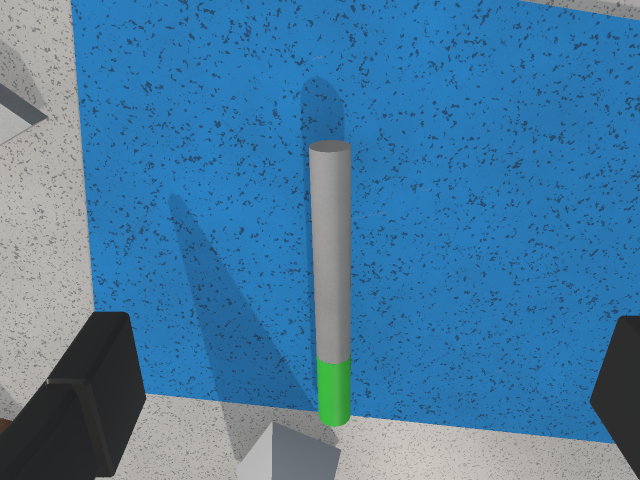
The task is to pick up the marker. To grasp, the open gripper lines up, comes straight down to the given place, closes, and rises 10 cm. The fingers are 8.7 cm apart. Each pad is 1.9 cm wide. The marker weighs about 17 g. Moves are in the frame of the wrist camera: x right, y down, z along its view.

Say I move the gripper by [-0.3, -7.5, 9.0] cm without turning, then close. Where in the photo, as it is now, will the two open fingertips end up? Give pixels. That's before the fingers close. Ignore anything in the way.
[218, 95] and [454, 97]

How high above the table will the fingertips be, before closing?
0.4 cm

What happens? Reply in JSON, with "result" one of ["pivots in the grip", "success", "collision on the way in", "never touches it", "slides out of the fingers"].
{"result": "never touches it"}
